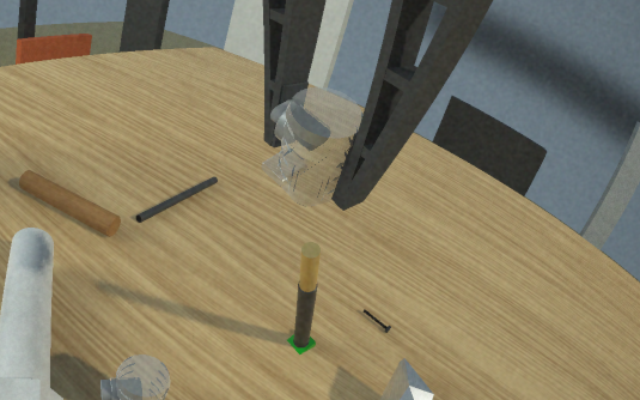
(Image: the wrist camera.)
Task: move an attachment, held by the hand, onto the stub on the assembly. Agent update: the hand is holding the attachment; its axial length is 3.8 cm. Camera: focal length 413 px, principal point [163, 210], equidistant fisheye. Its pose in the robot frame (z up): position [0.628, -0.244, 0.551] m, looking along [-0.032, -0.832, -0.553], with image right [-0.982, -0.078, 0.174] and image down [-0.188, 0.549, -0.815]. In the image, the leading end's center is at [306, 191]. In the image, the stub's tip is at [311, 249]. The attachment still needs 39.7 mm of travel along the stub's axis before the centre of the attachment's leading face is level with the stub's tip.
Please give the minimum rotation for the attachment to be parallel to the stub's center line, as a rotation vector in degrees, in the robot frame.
[6, 7, -5]
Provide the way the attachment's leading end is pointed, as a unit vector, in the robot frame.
[-0.23, -0.38, -0.90]
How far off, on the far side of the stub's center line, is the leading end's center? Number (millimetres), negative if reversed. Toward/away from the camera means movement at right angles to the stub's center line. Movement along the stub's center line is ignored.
-3.9
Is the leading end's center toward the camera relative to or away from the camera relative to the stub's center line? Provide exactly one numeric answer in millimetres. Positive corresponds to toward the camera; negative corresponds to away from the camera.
+3.9
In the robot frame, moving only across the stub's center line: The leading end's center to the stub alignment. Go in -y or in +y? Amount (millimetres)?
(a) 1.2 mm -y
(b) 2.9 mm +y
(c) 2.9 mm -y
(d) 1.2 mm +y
c
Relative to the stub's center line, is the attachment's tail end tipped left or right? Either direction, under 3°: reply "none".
Right
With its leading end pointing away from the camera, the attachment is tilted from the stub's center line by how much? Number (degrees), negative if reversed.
+6
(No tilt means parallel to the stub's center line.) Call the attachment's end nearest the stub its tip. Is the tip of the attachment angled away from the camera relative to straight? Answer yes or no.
yes
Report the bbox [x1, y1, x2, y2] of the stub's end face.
[301, 241, 320, 258]
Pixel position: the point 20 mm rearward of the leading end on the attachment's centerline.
[316, 153]
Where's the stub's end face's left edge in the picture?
[301, 249]
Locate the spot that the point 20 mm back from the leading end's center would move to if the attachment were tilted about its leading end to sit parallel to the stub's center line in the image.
[306, 148]
